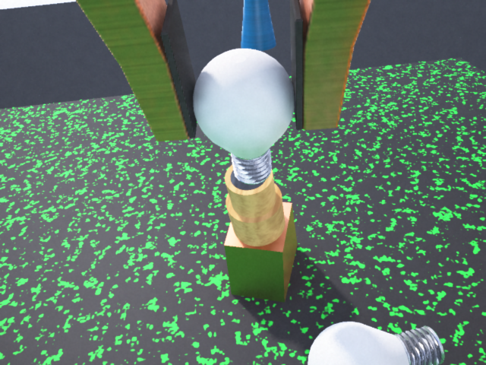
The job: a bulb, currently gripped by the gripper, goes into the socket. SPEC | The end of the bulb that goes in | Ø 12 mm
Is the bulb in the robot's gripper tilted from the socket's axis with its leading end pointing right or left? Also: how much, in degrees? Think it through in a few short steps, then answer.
Leading end at (253, 170)
30 mm back along its center line: (243, 94)
If it were straight, that would be at (238, 95)
The difference has a component of 5.0 px right
At about 3.86 px/mm, that's 5.0 / 3.86 = 1.3 mm
Its rear end leans asin(1.3 / 30) = 2° that way, so its leading end points left
Answer: 2° left
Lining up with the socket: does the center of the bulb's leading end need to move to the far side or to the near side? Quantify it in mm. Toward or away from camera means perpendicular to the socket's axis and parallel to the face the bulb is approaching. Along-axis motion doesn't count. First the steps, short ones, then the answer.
Leading end at (253, 170), socket at (248, 175)
Gap along the axis ≈ 6.8 mm
Pushed straight in, it lands at (255, 184)
Its miss has a component of 10.0 px to the near side
Scale that way ≈ 2.31 px/mm
Offset = 10.0 / 2.31 = 4.3 mm
Answer: 4.3 mm to the far side
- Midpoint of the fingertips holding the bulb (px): (245, 113)
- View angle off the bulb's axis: 42°
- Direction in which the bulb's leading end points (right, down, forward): [0.11, 0.64, 0.76]
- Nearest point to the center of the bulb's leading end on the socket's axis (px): (245, 162)
